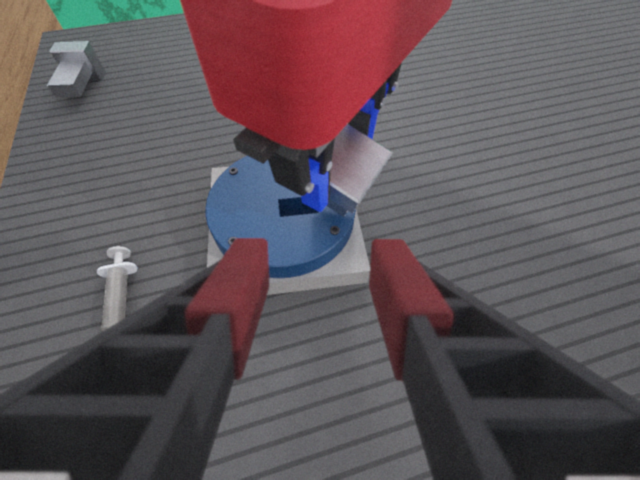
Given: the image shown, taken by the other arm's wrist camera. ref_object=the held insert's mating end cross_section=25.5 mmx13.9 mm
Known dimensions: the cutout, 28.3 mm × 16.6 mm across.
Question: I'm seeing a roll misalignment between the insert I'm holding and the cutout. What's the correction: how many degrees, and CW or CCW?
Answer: 41° CCW

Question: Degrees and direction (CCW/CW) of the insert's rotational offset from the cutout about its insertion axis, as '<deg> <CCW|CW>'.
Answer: 41 CW

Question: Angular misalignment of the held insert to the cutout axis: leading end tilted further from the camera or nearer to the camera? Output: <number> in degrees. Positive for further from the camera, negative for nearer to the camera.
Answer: 18

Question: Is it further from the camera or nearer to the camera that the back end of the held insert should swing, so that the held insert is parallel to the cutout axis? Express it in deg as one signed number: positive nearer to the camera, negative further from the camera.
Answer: -18

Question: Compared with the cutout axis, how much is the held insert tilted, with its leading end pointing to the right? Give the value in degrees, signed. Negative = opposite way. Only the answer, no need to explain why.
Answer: -4

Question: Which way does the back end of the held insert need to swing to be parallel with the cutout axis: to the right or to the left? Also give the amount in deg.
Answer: Left, 4 deg

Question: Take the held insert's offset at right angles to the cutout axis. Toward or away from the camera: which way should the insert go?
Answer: Away from the camera

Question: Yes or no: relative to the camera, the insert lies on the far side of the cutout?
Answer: No

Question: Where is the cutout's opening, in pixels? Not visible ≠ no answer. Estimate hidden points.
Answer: (298, 206)

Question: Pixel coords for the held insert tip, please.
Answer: (333, 199)

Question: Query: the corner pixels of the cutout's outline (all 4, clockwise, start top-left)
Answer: (277, 199), (315, 195), (318, 213), (279, 217)

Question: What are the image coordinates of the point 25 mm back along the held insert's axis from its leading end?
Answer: (338, 185)

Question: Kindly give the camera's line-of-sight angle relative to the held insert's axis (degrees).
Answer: 22 deg

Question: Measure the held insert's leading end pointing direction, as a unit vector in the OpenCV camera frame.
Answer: [-0.08, 0.24, 0.97]

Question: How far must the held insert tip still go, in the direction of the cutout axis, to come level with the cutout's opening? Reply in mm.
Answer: 8.7 mm

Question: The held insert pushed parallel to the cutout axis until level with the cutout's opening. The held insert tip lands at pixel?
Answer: (333, 207)

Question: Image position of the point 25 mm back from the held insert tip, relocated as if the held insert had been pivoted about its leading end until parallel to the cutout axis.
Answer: (335, 175)
